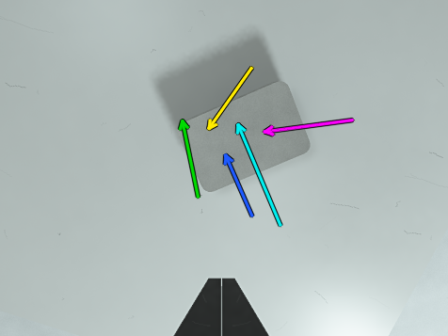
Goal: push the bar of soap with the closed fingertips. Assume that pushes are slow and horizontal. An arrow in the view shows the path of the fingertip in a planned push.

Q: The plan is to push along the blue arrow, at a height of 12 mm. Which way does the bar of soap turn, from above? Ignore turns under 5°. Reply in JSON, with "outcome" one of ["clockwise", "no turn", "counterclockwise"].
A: {"outcome": "clockwise"}
